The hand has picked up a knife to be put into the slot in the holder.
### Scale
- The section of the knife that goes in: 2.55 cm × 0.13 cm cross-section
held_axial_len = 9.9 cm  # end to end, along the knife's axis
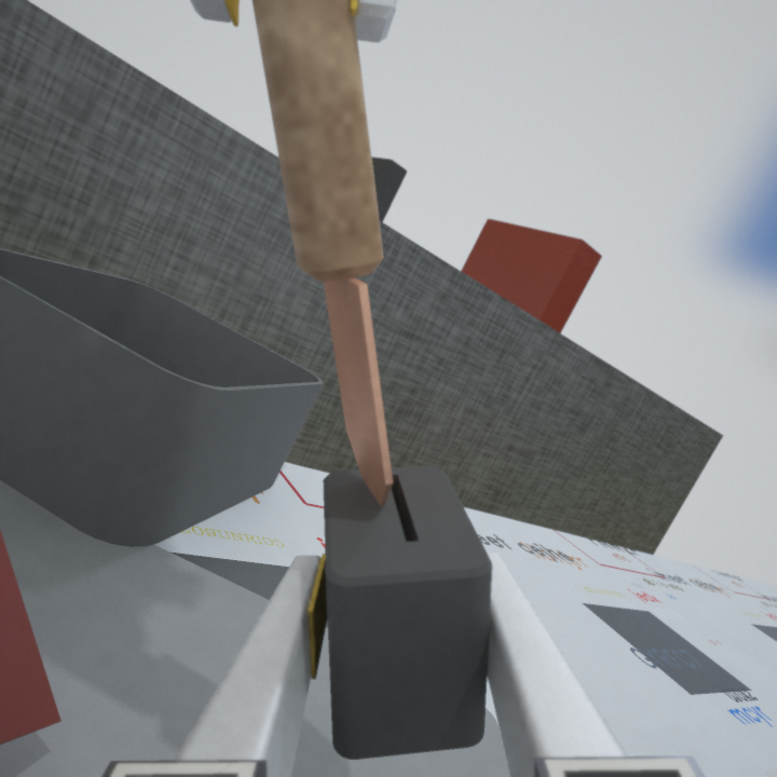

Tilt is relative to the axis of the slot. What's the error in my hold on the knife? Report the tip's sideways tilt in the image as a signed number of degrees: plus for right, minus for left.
6°
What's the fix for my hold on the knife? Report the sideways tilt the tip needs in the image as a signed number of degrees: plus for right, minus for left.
-6°
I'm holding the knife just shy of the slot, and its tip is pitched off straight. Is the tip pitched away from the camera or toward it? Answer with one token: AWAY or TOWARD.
AWAY
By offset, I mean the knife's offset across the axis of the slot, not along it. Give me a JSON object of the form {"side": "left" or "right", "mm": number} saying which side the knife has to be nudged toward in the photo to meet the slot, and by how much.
{"side": "right", "mm": 5}
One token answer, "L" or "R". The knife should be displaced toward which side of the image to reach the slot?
R
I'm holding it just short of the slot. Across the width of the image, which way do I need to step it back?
To the right.
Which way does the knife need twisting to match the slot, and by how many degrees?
Clockwise, 12°
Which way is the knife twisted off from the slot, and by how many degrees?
Counterclockwise, 12°
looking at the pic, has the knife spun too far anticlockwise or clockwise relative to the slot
anticlockwise
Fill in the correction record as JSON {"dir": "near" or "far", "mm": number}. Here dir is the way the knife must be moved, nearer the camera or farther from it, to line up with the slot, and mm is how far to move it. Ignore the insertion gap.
{"dir": "near", "mm": 5}
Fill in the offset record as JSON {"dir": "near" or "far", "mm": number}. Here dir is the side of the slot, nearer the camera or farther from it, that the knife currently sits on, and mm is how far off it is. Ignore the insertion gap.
{"dir": "far", "mm": 5}
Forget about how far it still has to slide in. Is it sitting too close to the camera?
No
